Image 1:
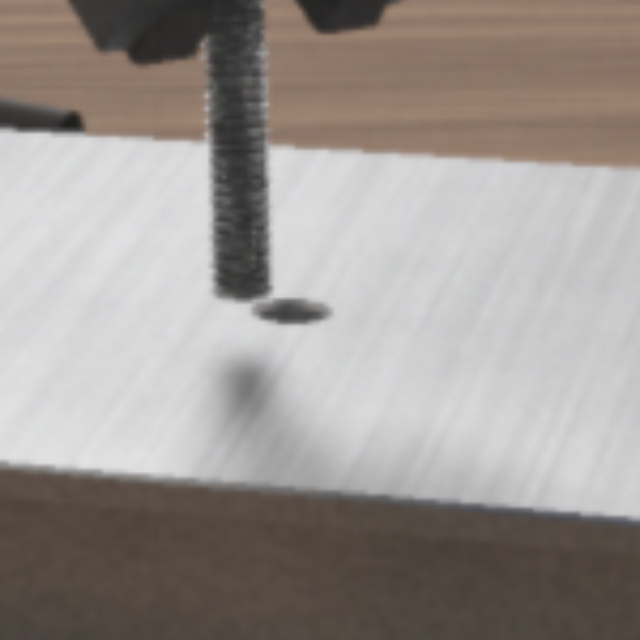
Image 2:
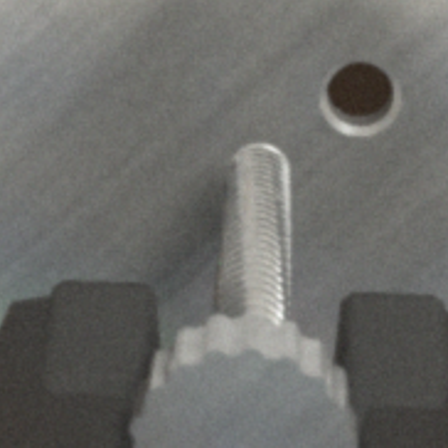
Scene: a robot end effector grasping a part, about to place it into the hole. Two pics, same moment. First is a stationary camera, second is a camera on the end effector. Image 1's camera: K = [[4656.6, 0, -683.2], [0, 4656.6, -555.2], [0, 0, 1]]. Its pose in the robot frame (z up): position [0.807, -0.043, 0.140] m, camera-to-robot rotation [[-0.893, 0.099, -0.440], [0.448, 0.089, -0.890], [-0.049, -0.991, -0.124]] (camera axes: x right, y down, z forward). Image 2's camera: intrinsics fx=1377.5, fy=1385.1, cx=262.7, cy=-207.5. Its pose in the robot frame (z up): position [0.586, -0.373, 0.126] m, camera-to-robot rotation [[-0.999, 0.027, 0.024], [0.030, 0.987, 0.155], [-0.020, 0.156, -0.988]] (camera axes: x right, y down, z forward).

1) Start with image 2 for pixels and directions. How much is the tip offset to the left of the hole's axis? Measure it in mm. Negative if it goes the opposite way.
8

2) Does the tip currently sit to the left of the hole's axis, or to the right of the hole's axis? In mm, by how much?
Left, 8 mm

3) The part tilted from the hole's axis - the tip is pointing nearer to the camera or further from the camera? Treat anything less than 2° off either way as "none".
none

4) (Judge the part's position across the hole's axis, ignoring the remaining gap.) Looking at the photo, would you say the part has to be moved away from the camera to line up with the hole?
No
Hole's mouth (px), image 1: (291, 311)
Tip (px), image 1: (242, 293)
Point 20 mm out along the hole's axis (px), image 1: (285, 66)
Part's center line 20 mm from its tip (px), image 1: (235, 43)
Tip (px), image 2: (259, 172)
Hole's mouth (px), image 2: (360, 97)
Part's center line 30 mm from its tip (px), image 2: (245, 404)
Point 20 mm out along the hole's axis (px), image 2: (375, 212)
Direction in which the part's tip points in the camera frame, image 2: [0.02, -0.15, 0.99]
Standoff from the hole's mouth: 4 mm
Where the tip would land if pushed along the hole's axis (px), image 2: (260, 150)
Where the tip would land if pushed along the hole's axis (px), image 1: (243, 343)

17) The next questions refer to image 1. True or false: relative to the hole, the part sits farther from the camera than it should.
False

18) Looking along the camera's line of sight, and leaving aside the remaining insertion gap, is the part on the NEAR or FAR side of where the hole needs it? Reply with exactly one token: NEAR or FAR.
NEAR
